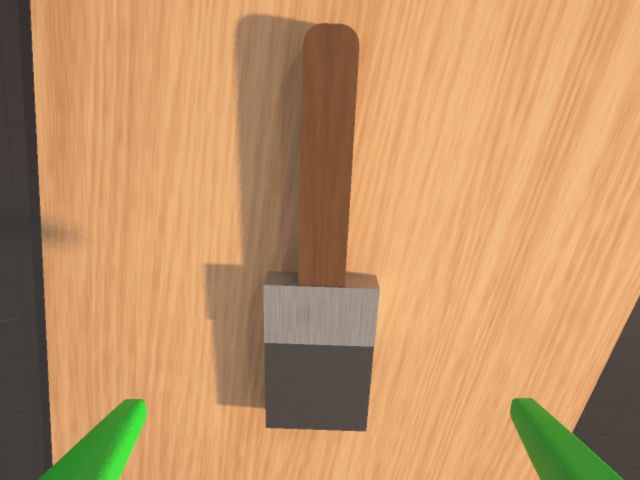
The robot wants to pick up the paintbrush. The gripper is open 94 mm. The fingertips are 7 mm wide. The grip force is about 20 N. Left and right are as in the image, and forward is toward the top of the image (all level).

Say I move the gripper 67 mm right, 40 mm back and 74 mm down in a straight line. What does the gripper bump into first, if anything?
The paintbrush
